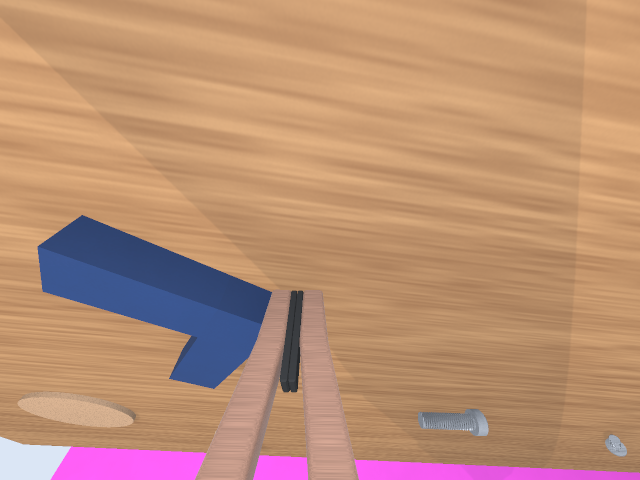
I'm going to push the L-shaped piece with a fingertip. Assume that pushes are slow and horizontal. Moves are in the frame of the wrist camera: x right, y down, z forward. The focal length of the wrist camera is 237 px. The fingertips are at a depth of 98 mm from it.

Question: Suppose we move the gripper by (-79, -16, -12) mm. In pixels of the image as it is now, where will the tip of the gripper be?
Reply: (78, 262)

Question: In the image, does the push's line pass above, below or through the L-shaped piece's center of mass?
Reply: Above it

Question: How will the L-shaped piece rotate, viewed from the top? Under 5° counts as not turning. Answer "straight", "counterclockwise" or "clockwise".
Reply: counterclockwise

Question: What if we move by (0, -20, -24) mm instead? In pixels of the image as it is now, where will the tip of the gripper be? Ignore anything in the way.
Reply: (290, 252)

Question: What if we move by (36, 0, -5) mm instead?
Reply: (389, 300)

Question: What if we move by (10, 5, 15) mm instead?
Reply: (322, 299)

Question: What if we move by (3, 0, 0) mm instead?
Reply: (305, 297)
